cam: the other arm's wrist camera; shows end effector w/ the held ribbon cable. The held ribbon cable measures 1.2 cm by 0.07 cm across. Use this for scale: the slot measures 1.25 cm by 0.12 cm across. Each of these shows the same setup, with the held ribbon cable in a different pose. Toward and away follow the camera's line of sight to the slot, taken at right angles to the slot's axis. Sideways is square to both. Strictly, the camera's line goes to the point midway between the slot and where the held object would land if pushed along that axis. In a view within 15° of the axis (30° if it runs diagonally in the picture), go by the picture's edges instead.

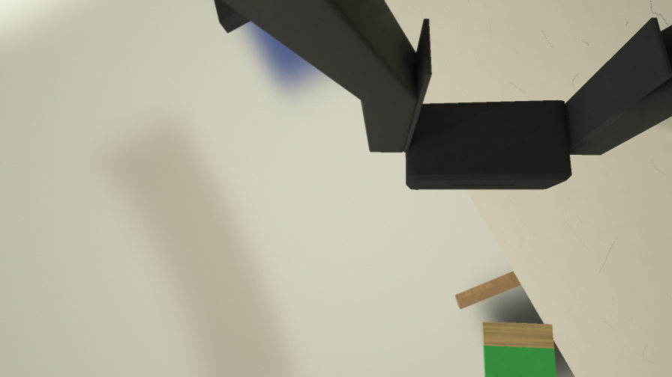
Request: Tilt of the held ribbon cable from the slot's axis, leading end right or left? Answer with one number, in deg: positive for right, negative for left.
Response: 0
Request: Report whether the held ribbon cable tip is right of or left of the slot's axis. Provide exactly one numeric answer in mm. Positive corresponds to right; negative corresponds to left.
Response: 4.4
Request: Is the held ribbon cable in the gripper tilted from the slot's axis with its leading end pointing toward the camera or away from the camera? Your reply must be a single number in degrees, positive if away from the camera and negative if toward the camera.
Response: 0
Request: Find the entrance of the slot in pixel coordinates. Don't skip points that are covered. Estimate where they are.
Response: [484, 185]

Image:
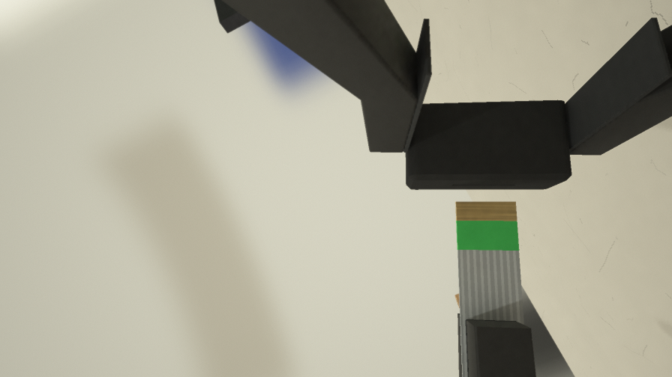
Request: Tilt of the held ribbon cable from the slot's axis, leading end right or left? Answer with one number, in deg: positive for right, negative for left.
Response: 0
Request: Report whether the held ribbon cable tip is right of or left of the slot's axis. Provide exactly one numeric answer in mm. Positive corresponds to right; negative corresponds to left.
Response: 0.0
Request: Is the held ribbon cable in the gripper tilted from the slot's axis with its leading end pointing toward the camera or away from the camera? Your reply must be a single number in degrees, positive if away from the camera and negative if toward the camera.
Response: 0
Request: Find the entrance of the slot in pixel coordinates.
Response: [484, 185]

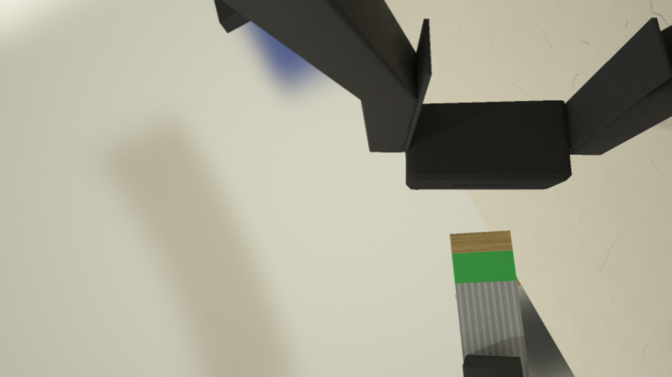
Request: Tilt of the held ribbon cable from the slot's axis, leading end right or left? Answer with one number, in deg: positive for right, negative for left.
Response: -4
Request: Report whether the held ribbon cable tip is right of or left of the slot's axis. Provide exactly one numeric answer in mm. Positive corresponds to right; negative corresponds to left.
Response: -1.4
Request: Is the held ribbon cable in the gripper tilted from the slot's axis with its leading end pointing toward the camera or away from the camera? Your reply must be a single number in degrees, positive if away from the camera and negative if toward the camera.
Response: -2
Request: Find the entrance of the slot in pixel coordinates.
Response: [484, 185]
